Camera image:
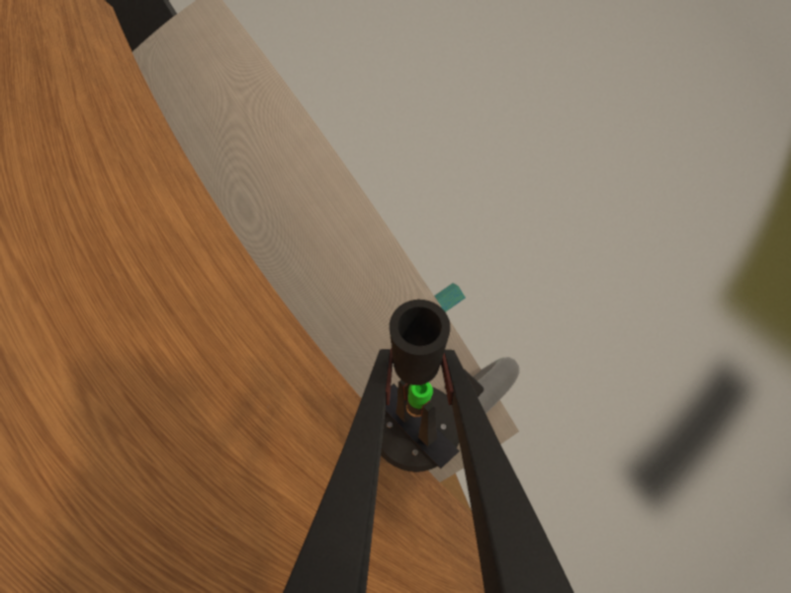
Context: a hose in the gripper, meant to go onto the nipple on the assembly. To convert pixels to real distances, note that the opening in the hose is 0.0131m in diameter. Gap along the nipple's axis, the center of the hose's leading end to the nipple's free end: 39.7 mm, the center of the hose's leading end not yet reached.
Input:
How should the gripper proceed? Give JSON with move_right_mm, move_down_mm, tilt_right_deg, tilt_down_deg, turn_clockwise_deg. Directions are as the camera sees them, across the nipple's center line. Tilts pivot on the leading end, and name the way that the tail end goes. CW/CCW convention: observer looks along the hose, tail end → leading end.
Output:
{"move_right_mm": 3.9, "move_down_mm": 0.9, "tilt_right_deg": 1, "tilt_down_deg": 1, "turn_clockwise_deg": 0}
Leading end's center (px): [416, 363]
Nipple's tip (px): [421, 388]
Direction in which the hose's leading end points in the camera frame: [0.03, 0.51, 0.86]
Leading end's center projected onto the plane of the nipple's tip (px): [413, 386]
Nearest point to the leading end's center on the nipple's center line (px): [426, 365]
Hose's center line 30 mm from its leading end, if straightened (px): [420, 334]
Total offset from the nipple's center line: 0.40 cm
